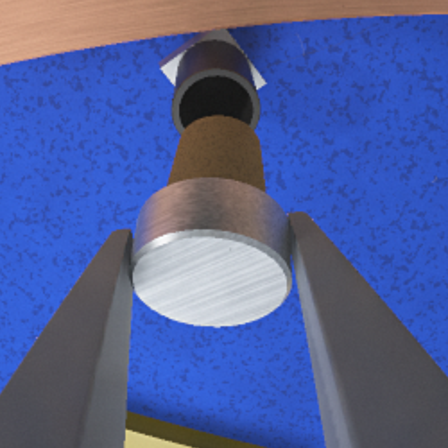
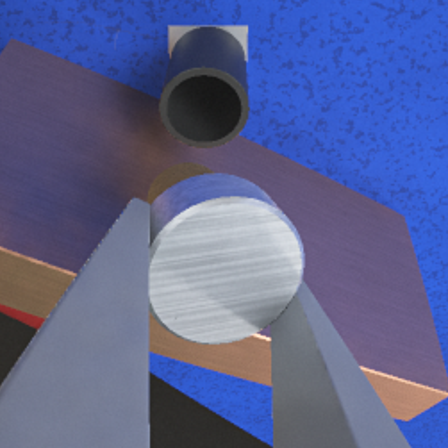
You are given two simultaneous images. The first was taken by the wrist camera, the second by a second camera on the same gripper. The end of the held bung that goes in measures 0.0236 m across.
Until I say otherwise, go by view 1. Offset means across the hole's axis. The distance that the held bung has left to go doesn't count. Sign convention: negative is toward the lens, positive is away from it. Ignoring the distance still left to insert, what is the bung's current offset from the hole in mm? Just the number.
-6
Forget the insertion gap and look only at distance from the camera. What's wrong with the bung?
Too close to the camera.
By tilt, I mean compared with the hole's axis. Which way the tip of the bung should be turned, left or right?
It should be turned to the left.
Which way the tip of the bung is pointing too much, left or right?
It points too much to the right.
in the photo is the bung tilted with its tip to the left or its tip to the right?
right
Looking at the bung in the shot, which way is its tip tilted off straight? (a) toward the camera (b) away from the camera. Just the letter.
a
